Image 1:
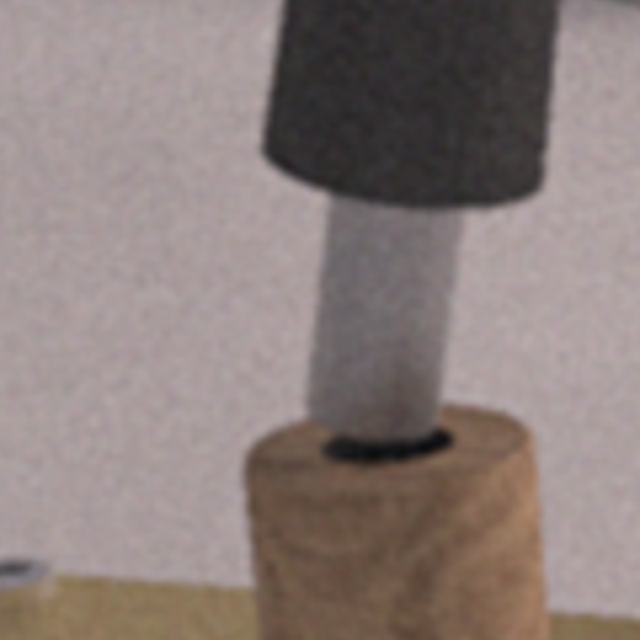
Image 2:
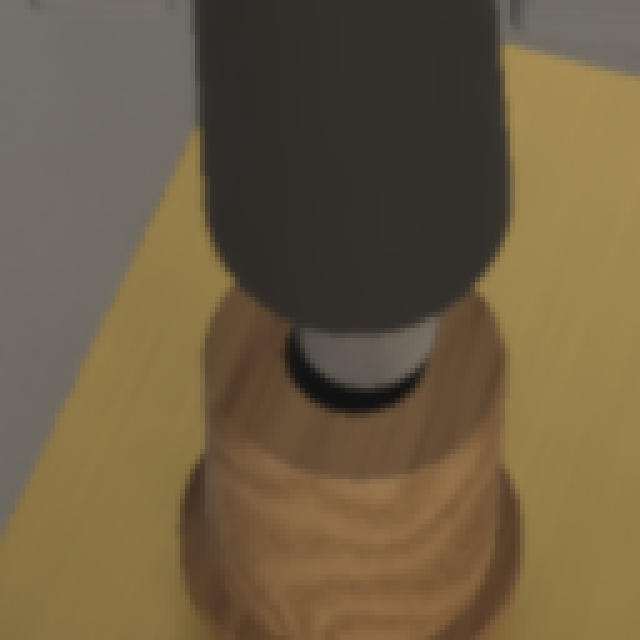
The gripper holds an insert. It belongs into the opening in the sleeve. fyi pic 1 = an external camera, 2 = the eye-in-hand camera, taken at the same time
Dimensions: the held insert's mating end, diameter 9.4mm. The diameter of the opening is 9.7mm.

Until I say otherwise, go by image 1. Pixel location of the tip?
[371, 416]

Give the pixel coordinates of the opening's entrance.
[388, 444]

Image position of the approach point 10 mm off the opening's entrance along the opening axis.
[376, 303]

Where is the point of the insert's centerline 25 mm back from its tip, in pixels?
[414, 65]

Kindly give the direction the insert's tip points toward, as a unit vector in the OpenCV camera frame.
[-0.12, 0.87, 0.48]

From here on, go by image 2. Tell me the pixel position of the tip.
[366, 324]

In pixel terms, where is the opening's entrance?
[355, 354]

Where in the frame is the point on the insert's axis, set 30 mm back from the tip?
[350, 94]

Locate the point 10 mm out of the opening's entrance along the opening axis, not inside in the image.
[357, 258]

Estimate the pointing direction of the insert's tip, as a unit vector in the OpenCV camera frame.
[0.07, 0.63, 0.78]

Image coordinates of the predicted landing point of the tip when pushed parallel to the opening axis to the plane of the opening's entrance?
[366, 341]

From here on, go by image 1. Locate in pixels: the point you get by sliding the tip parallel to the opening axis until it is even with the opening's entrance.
[373, 441]

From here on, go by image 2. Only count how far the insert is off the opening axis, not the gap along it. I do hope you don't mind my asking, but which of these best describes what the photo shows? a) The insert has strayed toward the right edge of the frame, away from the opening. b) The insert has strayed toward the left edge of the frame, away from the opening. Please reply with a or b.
a

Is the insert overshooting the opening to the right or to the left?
right

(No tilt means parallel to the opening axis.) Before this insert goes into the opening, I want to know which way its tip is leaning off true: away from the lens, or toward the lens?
Away from the lens

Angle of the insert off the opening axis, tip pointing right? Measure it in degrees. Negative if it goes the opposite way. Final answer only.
+3

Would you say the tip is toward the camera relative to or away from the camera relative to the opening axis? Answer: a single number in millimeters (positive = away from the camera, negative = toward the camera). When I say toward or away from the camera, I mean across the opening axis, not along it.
+1.1

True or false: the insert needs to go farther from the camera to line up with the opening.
False
